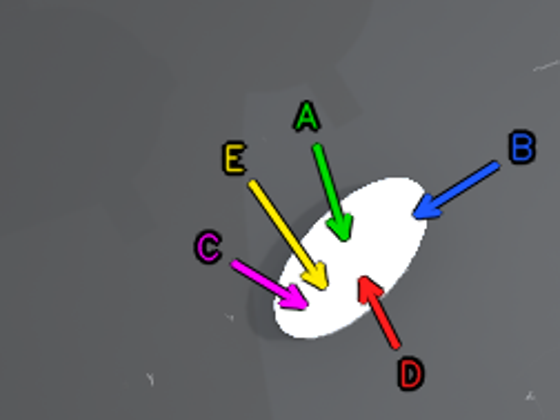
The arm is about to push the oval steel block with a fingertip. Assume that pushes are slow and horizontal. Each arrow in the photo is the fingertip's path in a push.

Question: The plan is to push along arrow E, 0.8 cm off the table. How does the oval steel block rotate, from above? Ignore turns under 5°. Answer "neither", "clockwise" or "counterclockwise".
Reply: counterclockwise
